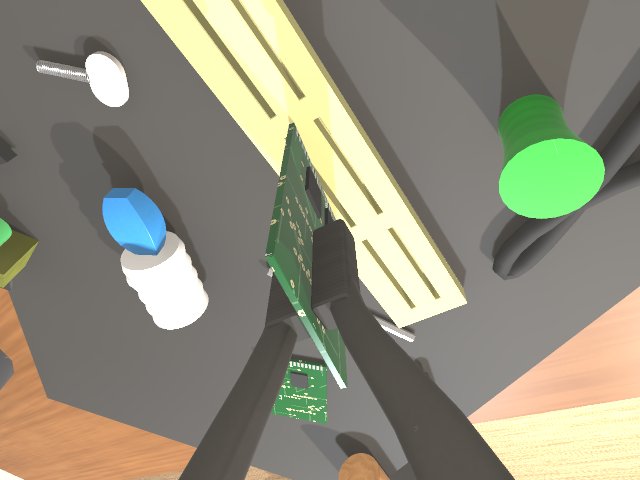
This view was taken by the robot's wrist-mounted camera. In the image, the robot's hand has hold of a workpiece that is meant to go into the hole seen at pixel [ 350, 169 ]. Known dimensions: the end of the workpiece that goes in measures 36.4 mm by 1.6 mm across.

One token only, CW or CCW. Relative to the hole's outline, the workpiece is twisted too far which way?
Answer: CW
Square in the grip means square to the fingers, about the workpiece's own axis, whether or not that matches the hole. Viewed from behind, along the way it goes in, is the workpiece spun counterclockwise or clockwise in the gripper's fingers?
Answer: clockwise
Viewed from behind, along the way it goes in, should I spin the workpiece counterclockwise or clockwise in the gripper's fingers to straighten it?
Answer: counterclockwise
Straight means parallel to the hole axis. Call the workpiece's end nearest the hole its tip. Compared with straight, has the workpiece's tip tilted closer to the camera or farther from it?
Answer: Farther from the camera.
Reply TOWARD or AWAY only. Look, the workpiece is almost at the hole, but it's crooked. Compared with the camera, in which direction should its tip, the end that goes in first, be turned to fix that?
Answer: TOWARD
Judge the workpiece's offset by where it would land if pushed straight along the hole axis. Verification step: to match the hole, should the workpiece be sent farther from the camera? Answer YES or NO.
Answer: NO
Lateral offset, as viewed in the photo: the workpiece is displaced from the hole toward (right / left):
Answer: Left
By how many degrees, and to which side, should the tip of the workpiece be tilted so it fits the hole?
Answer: 4° to the right
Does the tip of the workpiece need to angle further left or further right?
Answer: Further right
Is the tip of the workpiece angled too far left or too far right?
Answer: Too far left
